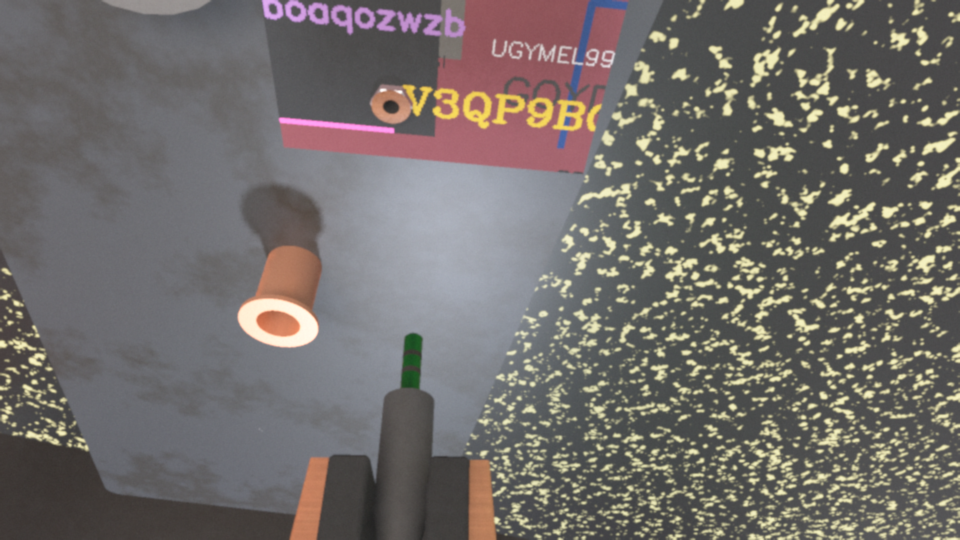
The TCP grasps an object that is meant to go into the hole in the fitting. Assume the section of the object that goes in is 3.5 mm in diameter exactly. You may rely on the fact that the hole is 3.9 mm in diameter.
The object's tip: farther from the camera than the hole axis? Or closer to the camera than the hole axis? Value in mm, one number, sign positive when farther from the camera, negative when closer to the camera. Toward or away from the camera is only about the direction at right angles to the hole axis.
8.8

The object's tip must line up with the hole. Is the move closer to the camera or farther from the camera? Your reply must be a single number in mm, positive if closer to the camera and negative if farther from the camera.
8.8

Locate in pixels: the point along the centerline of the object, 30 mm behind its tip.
(402, 488)

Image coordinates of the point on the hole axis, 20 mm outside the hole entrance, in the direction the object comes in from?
(380, 162)

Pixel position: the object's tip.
(413, 336)

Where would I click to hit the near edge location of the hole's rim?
(391, 100)

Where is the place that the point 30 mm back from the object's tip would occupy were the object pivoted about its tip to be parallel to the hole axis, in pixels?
(395, 487)

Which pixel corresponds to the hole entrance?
(391, 107)

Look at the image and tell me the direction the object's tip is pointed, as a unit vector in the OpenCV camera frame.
[-0.01, -0.76, 0.65]

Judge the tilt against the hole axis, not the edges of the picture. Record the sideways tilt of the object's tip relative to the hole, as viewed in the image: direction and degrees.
Left, 2°

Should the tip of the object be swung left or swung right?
It should be swung right.

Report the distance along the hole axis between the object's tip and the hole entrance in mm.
57.8 mm

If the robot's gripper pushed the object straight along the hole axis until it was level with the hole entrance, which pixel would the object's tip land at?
(436, 145)

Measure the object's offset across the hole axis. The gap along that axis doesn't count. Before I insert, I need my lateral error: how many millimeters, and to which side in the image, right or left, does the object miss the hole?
11.9 mm, right

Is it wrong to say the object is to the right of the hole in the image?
No

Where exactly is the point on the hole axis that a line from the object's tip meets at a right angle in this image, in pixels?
(353, 298)

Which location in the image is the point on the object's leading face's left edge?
(407, 335)
